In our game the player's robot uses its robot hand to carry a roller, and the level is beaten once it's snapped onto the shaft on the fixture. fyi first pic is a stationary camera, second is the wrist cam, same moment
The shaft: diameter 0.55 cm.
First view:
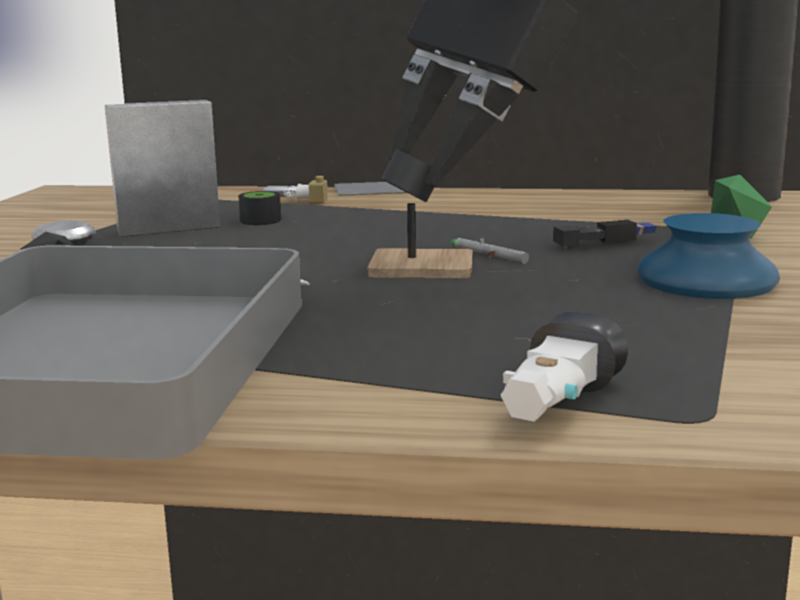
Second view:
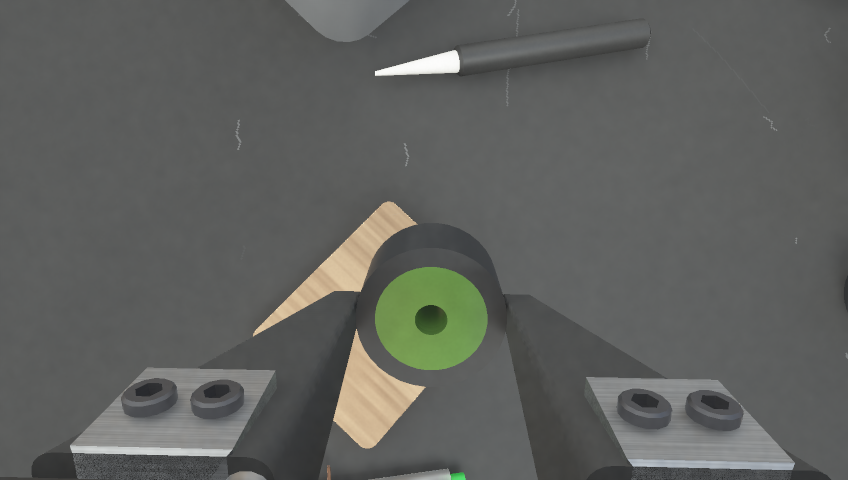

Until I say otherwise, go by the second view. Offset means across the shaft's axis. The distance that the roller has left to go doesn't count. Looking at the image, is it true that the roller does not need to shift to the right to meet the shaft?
Yes
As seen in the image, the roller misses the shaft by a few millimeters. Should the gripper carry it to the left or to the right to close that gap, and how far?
To the left, 3.8 mm
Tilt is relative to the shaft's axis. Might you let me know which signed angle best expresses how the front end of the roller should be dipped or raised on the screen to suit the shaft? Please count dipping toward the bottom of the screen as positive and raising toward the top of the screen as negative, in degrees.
+28°
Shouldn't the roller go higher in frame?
No
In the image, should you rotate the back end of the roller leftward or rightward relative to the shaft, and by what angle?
Rightward, 9°
